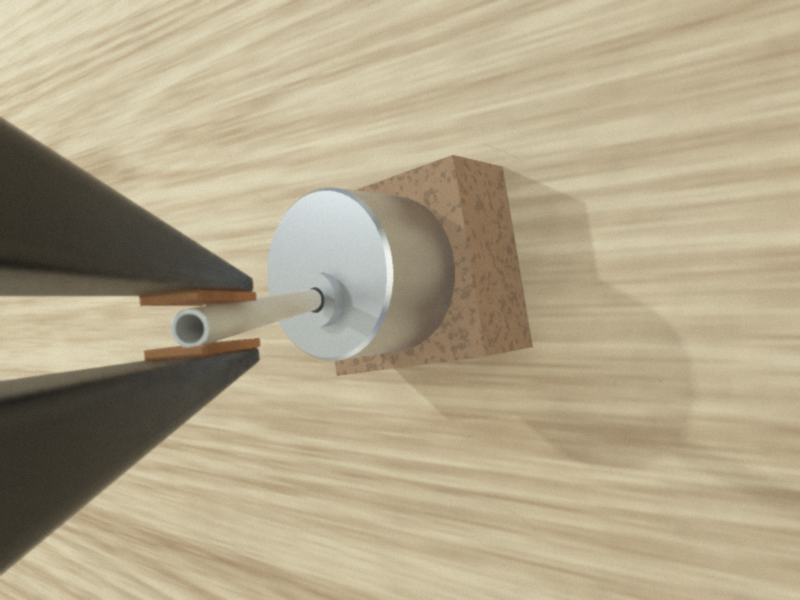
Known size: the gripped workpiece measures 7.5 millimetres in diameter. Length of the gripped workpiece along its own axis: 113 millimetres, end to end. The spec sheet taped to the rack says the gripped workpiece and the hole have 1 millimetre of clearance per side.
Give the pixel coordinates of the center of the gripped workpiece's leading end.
[310, 299]
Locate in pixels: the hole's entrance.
[315, 300]
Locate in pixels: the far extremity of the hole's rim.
[306, 300]
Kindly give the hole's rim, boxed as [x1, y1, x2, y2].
[306, 287, 324, 313]
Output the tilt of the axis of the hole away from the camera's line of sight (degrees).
45
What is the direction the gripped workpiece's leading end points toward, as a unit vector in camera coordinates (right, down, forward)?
[0.08, -0.05, 1.00]
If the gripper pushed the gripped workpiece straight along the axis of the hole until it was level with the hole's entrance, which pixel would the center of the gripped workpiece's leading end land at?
[318, 299]
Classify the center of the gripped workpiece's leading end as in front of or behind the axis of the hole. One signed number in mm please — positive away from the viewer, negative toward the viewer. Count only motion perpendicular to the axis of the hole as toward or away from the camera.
-1.4
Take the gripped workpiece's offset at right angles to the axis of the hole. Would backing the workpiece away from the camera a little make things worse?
No
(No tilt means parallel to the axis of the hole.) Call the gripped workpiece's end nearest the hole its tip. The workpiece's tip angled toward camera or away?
away
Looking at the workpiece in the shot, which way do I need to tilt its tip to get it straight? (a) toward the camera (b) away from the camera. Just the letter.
a
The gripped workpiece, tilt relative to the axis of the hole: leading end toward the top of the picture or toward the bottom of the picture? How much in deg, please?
2° up
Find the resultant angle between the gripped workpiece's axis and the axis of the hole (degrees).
34
